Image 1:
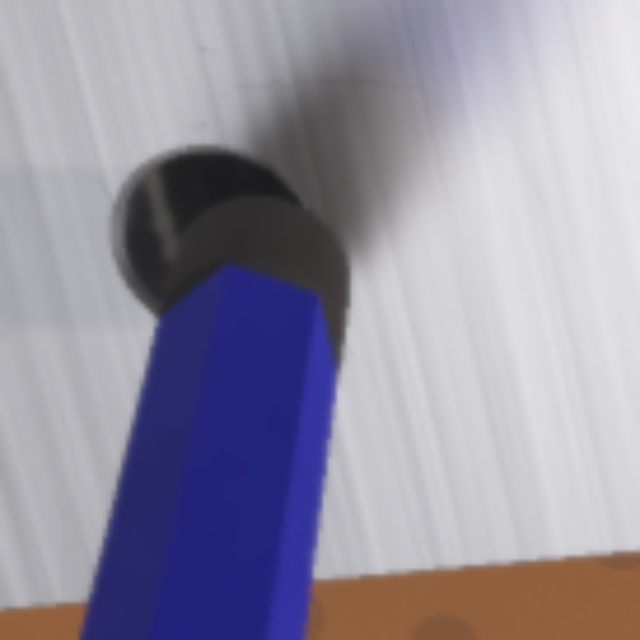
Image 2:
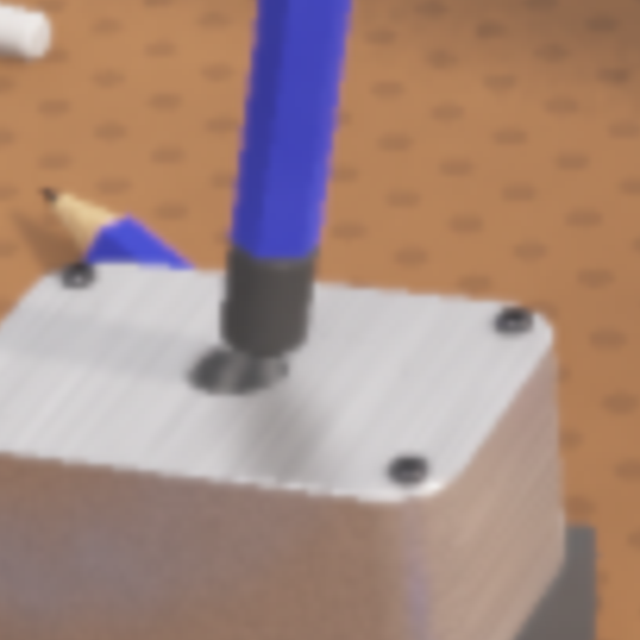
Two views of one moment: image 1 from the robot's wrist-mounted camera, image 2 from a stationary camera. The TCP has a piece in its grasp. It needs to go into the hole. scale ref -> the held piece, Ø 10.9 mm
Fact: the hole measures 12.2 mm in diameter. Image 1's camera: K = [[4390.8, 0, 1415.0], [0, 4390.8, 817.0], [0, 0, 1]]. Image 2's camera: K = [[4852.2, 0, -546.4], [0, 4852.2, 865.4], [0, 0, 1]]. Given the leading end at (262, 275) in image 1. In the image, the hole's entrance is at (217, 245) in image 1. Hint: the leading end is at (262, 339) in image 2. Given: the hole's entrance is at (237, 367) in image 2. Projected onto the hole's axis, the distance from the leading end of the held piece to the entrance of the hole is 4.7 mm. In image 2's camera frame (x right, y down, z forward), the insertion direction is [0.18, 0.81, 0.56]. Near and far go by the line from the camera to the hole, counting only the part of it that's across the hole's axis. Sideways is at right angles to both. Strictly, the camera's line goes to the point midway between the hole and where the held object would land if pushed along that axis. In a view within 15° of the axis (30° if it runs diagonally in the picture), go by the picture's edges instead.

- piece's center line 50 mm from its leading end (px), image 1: (205, 581)
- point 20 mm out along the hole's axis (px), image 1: (137, 378)
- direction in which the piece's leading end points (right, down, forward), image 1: [-0.17, -0.43, 0.89]
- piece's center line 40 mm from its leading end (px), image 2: (299, 43)
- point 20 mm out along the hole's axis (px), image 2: (222, 224)
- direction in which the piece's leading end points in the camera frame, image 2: [-0.01, 0.80, 0.60]
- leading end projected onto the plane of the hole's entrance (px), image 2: (265, 372)
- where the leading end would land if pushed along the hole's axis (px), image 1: (279, 245)
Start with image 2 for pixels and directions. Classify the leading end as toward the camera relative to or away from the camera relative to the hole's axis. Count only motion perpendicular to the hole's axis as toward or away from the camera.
toward
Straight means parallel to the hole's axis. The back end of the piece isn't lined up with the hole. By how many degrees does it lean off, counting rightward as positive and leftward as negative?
+11°
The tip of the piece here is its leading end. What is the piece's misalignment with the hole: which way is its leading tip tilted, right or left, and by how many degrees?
Left, 11 degrees
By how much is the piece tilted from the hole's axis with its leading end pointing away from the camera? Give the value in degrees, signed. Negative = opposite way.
1
